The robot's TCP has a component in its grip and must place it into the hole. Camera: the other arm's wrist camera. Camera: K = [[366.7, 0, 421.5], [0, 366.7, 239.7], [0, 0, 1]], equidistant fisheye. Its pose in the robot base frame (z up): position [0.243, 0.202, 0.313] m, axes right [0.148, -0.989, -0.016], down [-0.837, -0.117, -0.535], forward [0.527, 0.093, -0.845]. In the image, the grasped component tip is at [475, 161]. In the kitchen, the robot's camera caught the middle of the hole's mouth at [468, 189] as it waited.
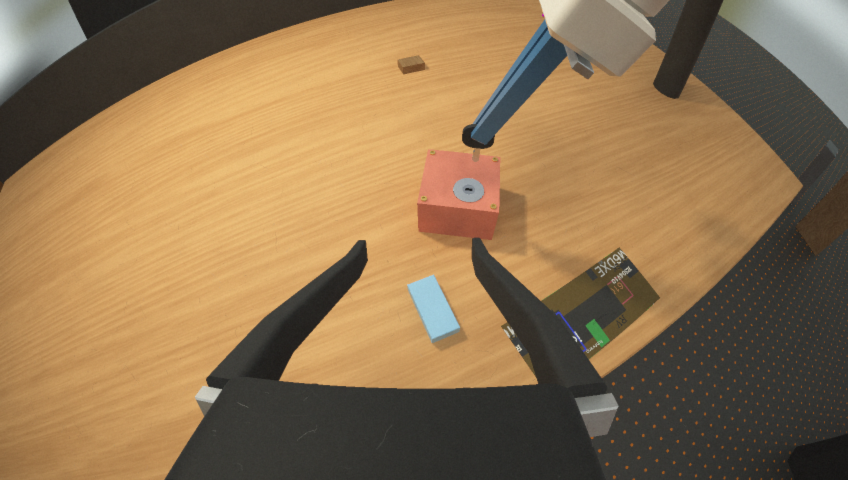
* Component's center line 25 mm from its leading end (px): [477, 143]
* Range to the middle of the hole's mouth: 34.8 cm
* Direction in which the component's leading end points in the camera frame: [0.04, 0.41, 0.91]
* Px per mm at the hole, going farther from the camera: 0.8
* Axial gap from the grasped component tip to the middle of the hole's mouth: 35.4 mm
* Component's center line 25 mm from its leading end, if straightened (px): [477, 140]
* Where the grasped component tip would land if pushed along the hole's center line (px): [471, 187]
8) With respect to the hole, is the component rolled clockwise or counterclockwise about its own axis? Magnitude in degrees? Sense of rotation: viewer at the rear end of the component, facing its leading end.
Can't tell exactly from this view: probably between 17° clockwise and 31° counterclockwise. I'd look again from closer, or from another side.
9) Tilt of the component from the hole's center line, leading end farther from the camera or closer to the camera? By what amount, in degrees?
Farther, 8°
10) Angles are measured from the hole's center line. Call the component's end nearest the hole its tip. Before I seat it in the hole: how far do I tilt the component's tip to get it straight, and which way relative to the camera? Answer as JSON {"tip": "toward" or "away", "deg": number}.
{"tip": "toward", "deg": 8}
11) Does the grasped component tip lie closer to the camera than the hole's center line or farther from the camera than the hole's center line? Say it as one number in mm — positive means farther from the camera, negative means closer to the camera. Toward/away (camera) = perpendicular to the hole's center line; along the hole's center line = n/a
3.3
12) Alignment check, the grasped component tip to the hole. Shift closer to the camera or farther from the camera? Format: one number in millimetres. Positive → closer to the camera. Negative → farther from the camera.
3.3
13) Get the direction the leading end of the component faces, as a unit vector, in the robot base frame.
[0.14, -0.01, -0.99]
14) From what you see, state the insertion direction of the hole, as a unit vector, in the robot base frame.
[0.00, 0.00, -1.00]
